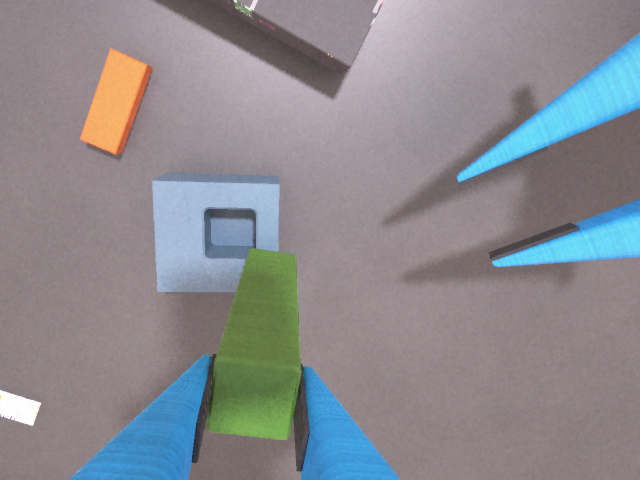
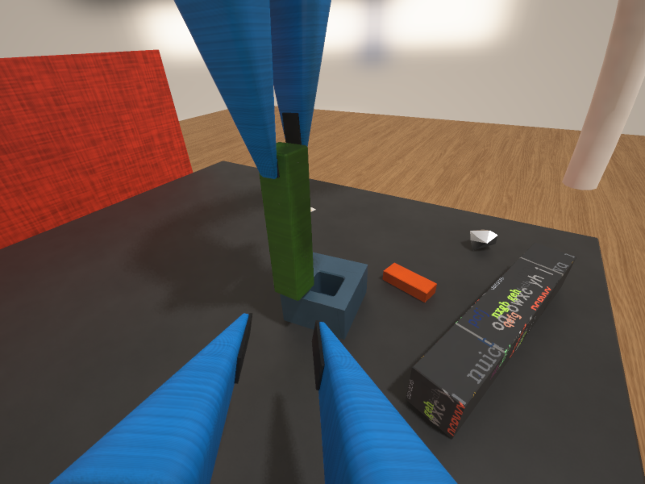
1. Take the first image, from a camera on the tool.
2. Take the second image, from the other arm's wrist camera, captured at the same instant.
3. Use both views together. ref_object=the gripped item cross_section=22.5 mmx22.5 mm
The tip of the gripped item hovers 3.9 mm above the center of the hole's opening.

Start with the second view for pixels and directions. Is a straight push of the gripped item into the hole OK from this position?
Not yet. Twist the gripped item 8° counterclockwise, as seen from its back end. Move the gripped item 24 mm right and 8 mm farther from the camera. Then push it straight in.
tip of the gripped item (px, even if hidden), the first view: (269, 273)
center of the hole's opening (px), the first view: (230, 234)
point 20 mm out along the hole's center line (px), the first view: (226, 246)
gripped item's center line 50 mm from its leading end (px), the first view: (264, 315)
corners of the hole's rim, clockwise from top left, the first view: (203, 209), (256, 210), (255, 259), (204, 258)
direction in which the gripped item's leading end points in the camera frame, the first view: [-0.05, -0.26, 0.96]
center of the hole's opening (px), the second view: (325, 282)
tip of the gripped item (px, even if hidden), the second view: (294, 288)
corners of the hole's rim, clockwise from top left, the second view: (318, 270), (345, 277), (334, 296), (305, 288)
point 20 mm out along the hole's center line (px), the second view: (324, 262)
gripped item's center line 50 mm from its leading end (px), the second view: (289, 231)
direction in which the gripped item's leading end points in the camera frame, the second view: [0.02, 0.85, 0.52]
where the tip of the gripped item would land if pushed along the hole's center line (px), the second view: (295, 292)
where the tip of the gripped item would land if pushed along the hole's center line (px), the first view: (269, 270)

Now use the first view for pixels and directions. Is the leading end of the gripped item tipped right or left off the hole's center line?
right

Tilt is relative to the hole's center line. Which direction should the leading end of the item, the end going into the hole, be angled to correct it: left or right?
left
